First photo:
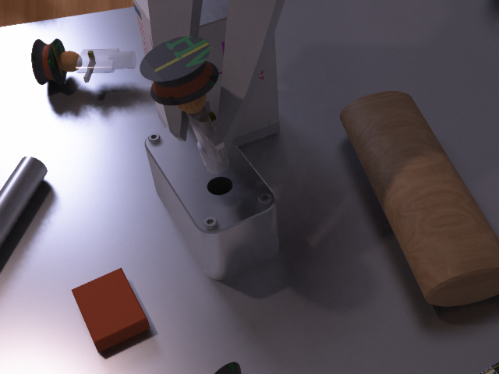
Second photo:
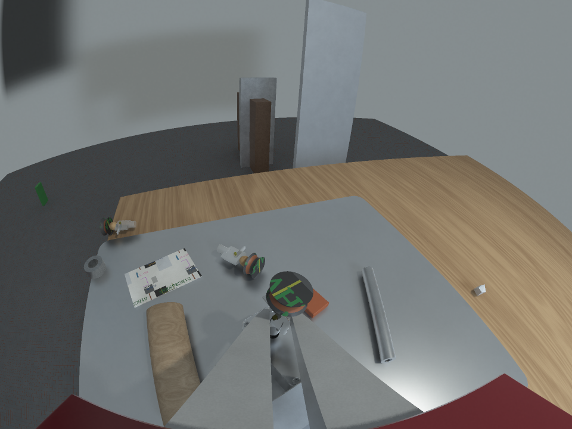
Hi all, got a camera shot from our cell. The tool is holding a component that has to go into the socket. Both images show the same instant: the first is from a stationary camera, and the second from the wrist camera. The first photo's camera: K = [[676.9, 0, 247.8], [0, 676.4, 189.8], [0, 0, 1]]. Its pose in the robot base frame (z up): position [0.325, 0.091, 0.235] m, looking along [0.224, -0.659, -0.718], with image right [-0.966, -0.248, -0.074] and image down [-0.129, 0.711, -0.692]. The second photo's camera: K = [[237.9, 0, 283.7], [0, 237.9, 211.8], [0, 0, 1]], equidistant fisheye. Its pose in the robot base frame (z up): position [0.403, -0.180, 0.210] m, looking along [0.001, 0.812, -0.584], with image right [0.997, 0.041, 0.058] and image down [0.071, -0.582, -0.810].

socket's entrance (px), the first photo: x=219, y=185
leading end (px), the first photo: x=218, y=166
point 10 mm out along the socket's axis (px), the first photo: x=217, y=168
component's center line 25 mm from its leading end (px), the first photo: x=200, y=121
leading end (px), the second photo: x=272, y=330
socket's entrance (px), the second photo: x=272, y=332
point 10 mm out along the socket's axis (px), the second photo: x=272, y=327
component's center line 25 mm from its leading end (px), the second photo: x=280, y=314
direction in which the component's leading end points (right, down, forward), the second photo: [-0.24, 0.80, 0.54]
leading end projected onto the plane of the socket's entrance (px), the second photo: x=272, y=335
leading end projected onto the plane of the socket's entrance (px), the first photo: x=220, y=182
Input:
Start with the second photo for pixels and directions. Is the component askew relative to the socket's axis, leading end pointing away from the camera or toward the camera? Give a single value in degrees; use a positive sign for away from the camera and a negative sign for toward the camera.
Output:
-2
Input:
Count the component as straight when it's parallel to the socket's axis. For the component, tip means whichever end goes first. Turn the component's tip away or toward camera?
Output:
away
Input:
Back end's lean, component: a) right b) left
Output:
a
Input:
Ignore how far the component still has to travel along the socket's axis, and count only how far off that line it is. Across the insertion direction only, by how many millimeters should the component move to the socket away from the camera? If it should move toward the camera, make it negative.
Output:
+2 mm
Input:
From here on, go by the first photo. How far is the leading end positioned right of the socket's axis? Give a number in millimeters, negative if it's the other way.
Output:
1
